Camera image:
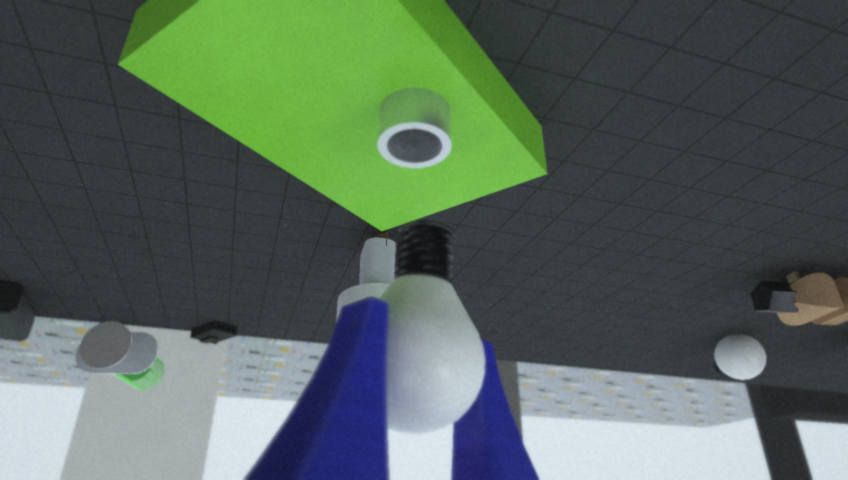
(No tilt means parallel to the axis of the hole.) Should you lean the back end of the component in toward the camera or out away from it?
toward
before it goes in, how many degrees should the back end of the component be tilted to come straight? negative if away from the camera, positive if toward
+4°
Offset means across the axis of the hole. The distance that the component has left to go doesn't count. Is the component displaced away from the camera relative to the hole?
Yes
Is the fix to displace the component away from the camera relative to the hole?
No
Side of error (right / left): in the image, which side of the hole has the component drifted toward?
Right
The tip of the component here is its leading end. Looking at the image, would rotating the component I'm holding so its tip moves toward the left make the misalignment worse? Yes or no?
No
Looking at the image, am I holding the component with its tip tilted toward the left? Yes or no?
No
